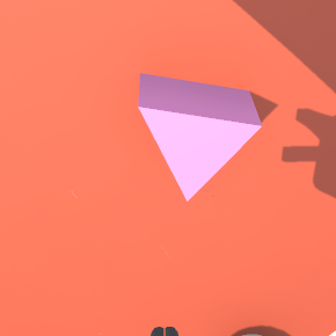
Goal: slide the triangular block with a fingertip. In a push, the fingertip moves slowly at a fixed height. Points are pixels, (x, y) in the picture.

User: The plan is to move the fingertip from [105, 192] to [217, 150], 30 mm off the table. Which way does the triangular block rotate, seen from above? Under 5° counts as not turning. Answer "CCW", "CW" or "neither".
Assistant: CCW
